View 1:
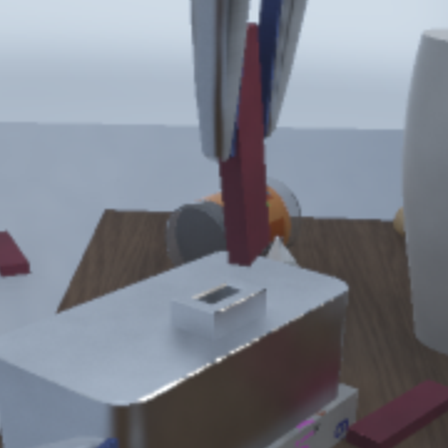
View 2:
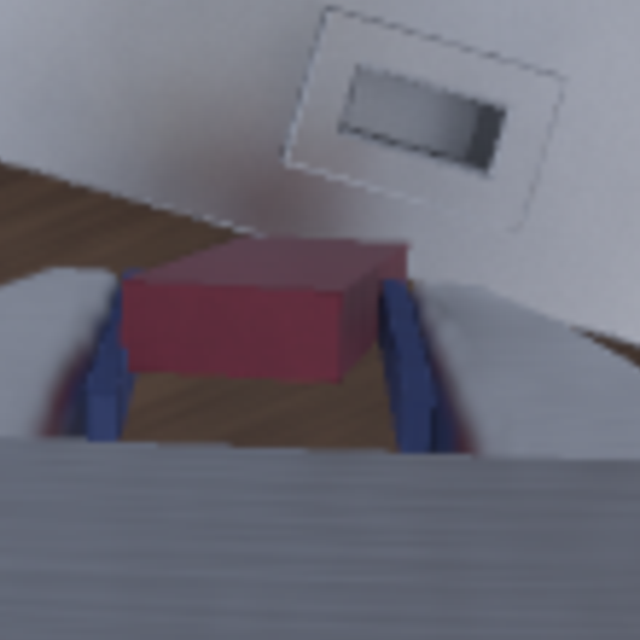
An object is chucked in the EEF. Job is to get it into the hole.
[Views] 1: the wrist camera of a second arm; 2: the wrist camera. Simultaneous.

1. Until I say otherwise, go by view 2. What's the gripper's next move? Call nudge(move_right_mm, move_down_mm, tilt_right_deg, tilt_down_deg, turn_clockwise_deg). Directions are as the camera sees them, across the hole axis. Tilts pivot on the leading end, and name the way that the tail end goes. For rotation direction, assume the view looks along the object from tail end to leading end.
nudge(12.0, -14.7, 10, 2, 14)
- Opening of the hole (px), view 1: (219, 293)
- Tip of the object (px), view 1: (249, 253)
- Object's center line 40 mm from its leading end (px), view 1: (239, 117)
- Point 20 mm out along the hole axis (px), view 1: (219, 233)
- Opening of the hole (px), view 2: (426, 120)
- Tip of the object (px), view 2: (327, 271)
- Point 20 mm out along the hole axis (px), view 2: (445, 128)
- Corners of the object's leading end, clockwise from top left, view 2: (249, 234), (409, 242), (406, 308), (246, 300)
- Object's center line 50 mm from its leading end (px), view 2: (253, 316)
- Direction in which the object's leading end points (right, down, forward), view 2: [0.15, -0.08, 0.99]
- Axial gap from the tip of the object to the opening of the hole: 20 mm
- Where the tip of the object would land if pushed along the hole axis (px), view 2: (318, 251)
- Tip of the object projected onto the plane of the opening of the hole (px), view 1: (248, 314)

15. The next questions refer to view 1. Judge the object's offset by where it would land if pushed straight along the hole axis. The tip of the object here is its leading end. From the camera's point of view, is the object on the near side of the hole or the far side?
The near side.
